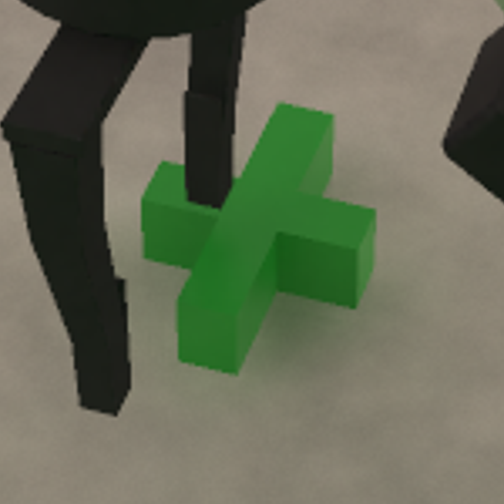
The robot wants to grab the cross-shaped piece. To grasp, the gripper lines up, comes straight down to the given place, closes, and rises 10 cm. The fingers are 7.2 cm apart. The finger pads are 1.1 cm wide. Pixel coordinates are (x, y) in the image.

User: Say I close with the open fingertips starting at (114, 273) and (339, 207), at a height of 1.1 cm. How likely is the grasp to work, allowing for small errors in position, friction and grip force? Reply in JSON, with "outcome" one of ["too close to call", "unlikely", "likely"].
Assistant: {"outcome": "likely"}
